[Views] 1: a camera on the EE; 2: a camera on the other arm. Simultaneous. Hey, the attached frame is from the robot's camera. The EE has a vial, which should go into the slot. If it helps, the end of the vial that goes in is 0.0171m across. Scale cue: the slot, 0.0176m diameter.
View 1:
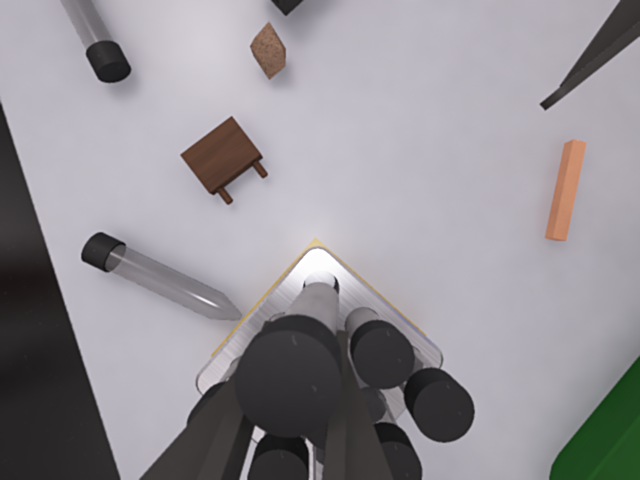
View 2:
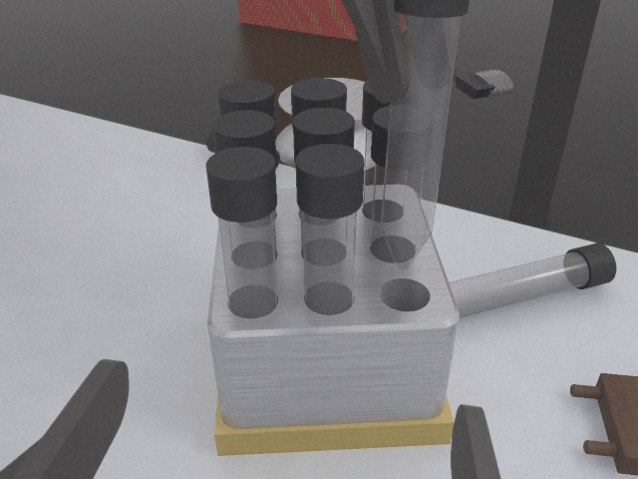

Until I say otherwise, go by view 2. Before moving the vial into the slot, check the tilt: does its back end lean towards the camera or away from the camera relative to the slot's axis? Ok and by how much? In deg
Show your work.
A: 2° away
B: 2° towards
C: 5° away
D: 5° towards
Leading end at (402, 266)
50 mm back along its center line: (417, 127)
If it were straight, that would be at (414, 133)
The difference has a component of 7.1 px away from the camera
At about 1.51 px/mm, that's 7.1 / 1.51 = 4.7 mm
Its back end leans asin(4.7 / 50) = 5° that way, so its leading end points towards the camera
Answer: C
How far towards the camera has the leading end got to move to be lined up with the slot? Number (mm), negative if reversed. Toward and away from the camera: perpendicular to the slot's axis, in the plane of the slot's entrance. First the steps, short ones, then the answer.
Leading end at (402, 266), slot at (404, 294)
Gap along the axis ≈ 11.2 mm
Pushed straight in, it lands at (400, 291)
Its miss has a component of 2.8 px away from the camera
Scale that way ≈ 1.86 px/mm
Offset = 2.8 / 1.86 = 1.5 mm
Answer: 1.5
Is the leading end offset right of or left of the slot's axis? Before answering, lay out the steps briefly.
Leading end at (402, 266), slot at (404, 294)
Gap along the axis ≈ 11.2 mm
Pushed straight in, it lands at (400, 291)
Its miss has a component of 4.9 px left
Scale that way ≈ 2.89 px/mm
Offset = 4.9 / 2.89 = 1.7 mm
Answer: Left
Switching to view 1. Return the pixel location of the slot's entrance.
(321, 288)
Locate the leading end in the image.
(321, 296)
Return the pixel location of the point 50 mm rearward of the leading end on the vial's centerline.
(310, 323)
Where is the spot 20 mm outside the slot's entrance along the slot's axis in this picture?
(322, 293)
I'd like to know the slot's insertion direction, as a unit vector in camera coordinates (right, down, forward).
[-0.01, 0.02, 1.00]
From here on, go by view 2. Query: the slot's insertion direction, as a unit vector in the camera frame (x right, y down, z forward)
[0.01, 0.81, 0.59]
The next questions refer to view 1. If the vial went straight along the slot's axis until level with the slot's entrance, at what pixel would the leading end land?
(320, 293)
